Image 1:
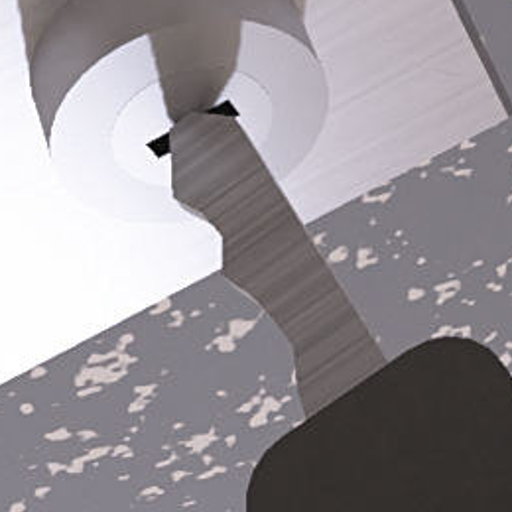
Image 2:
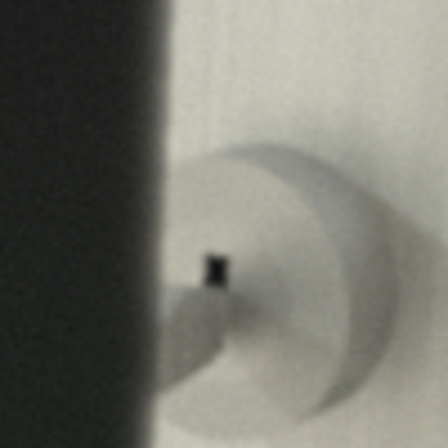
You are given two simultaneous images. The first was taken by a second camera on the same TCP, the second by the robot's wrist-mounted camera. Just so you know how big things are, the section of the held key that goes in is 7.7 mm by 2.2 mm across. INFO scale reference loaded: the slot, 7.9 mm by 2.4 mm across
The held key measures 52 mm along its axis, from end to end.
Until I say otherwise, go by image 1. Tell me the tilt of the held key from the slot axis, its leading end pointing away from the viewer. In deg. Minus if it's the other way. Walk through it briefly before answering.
If it were straight, the held key would be seen about 49° from end-on
It's seen about 47° from end-on
Its rear end leans 49 - 47 = 2° toward the viewer, so its leading end points away from the viewer
Answer: 2
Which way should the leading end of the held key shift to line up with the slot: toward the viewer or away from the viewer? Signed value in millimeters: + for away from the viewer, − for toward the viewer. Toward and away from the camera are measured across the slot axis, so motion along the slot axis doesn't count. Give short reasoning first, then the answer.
Image 1: leading end at (186, 127), slot at (192, 128)
Image 2: leading end at (221, 302), slot at (214, 302)
Let g be the gap along the axis, d the offset away from image 1's camera, and s the offset to the right in image 1
s ≈ -0.4 mm
In image 1 it looks -0.3 mm out along the axis: 0.76 g + 0.65 d = -0.3
In image 2 it looks 0.2 mm across the axis (down is positive): -0.65 d + 0.76 s = 0.2
Solving: g = 0.3 mm, d = -0.8 mm
Answer: 0.8
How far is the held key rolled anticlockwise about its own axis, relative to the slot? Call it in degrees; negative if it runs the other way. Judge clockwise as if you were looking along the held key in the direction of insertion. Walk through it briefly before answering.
Across its leading end, its midline runs from (175, 135) to (198, 119)
Matched to the slot, that would run from (175, 135) to (198, 119)
So it's rolled about 0°
Answer: 0
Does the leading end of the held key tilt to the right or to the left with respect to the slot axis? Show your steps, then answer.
Leading end at (186, 127)
30 mm back along its center line: (347, 394)
If it were straight, that would be at (293, 427)
The difference has a component of 61.8 px to the right
At about 13.66 px/mm, that's 61.8 / 13.66 = 4.5 mm
Its rear end leans asin(4.5 / 30) = 9° that way, so its leading end points to the left
Answer: Left
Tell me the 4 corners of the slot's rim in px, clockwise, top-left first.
(144, 143), (228, 98), (240, 114), (158, 158)
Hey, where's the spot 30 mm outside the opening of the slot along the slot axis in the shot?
(299, 427)
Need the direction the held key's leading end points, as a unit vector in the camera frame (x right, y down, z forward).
[-0.46, -0.76, 0.47]
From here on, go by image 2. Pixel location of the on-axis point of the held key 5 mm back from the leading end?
(186, 324)
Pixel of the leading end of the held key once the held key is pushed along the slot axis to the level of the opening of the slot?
(224, 301)
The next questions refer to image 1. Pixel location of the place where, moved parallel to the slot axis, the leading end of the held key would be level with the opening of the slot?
(185, 124)
